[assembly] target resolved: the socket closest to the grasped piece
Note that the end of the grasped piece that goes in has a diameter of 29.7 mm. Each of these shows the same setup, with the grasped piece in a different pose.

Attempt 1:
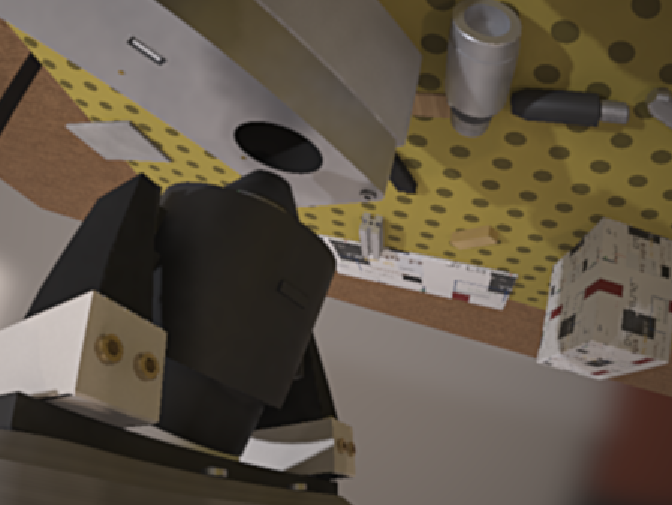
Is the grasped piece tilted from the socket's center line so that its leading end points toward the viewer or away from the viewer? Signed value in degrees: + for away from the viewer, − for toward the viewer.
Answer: +3
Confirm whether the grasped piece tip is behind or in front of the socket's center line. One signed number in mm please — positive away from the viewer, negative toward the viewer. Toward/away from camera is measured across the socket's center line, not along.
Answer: +1.5
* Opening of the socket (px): (277, 149)
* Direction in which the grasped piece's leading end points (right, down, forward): [0.41, -0.87, 0.28]

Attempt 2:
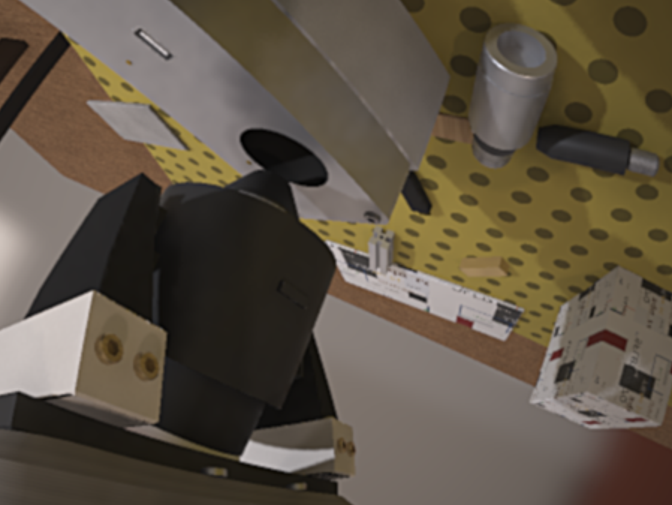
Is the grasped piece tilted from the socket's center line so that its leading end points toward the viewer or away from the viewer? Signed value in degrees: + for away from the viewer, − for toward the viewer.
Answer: +5
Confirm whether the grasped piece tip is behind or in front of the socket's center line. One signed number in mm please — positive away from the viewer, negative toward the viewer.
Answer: +6.5
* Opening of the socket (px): (283, 159)
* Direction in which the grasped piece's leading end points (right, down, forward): [0.41, -0.87, 0.28]
